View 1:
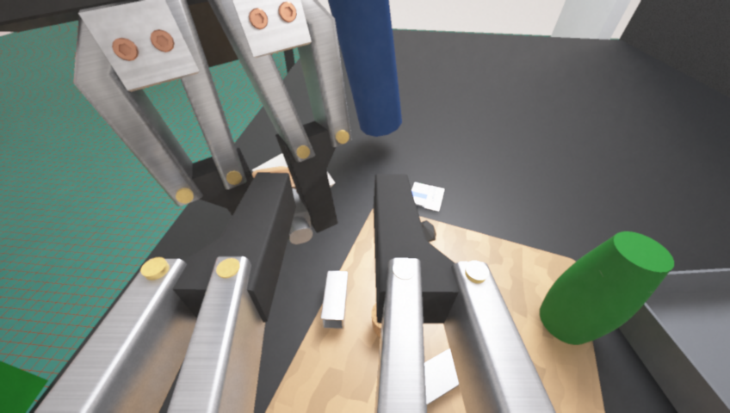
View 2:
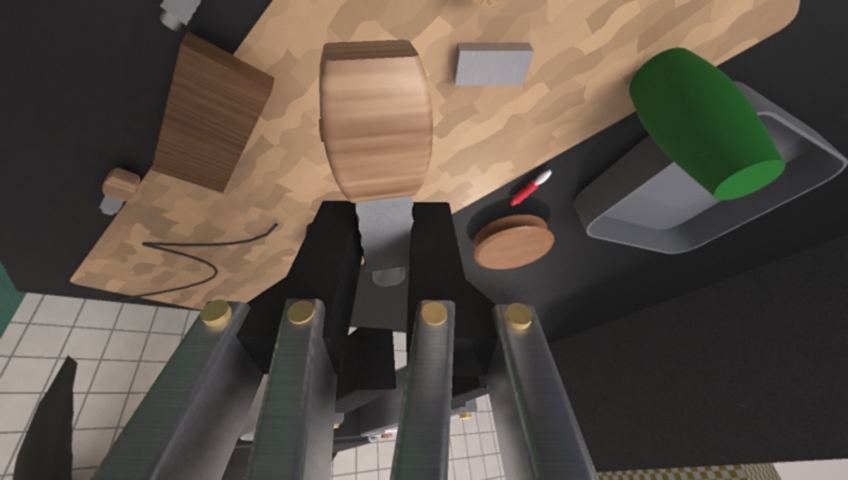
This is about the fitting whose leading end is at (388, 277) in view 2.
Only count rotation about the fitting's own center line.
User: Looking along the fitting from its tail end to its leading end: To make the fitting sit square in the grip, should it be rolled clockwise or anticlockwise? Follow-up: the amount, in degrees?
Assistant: Clockwise, 13 deg
